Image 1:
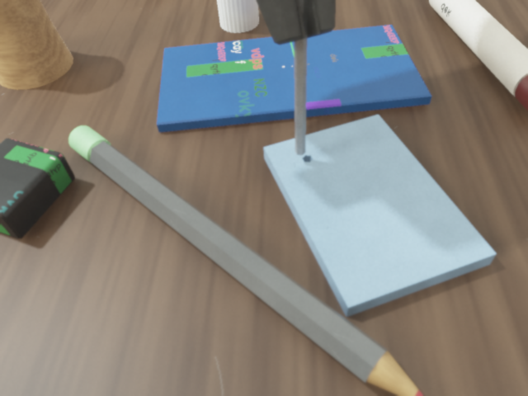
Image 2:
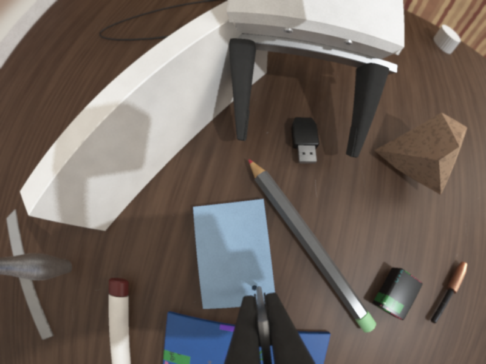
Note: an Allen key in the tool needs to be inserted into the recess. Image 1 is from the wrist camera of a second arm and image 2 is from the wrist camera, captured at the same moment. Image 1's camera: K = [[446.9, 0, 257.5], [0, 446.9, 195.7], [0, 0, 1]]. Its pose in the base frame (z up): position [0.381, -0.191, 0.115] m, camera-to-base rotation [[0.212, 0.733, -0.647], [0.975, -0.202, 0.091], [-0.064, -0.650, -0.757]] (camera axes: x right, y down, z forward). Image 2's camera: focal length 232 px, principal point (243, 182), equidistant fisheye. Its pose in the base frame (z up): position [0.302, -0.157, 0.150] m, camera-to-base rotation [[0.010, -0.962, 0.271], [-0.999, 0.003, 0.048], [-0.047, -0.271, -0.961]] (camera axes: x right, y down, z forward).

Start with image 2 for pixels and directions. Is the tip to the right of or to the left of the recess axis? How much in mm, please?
2.7 mm right
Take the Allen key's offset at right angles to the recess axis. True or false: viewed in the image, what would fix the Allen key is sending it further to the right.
False
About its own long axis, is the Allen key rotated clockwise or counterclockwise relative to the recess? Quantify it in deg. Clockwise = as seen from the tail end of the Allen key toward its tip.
Can't tell exactly from this view: probably between 22° clockwise and 9° counterclockwise. A closer look or another angle would help.
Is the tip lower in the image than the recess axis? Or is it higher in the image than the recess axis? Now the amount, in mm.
0.2 mm higher
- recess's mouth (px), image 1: (307, 158)
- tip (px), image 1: (300, 152)
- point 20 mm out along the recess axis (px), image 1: (308, 112)
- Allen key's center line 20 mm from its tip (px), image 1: (300, 104)
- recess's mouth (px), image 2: (254, 287)
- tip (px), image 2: (259, 288)
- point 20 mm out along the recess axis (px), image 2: (254, 294)
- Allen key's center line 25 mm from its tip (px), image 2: (260, 298)
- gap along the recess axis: 3.9 mm
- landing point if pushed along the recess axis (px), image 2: (258, 287)
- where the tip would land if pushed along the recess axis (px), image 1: (300, 160)
